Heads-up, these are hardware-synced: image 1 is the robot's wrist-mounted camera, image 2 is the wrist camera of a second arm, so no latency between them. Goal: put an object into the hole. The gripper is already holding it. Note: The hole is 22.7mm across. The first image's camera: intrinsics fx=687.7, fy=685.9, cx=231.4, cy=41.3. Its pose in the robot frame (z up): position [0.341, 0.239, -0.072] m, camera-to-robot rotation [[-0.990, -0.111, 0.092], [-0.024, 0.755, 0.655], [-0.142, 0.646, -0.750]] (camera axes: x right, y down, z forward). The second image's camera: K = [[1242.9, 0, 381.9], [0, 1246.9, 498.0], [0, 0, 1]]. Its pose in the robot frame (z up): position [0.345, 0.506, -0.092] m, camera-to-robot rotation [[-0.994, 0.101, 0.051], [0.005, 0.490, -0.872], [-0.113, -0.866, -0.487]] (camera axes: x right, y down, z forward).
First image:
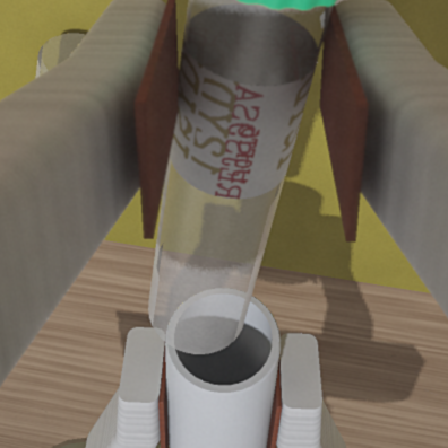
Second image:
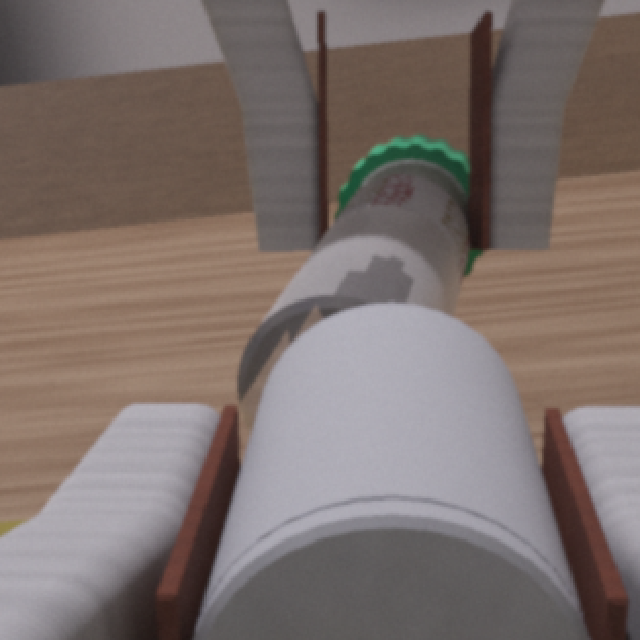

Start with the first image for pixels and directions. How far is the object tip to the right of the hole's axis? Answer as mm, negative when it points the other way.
-6.2

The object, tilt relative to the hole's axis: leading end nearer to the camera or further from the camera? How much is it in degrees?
0 degrees

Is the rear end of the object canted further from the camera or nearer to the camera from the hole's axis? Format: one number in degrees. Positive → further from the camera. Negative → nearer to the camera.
0
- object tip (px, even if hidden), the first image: (196, 310)
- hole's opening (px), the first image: (223, 337)
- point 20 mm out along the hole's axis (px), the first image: (226, 284)
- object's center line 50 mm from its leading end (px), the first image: (229, 150)
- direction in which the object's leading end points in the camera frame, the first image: [-0.15, 0.80, 0.58]
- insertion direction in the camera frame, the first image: [-0.04, 0.81, 0.58]
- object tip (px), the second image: (333, 395)
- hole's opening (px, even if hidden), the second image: (390, 432)
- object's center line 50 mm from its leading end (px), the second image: (385, 280)
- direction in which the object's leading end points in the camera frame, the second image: [-0.11, 0.41, -0.91]
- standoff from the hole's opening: 10.4 mm
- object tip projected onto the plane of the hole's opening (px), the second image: (329, 430)
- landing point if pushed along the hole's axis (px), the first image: (196, 336)

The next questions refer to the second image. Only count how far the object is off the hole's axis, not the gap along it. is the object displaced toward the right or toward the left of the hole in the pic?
toward the left

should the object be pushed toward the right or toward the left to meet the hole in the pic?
toward the right
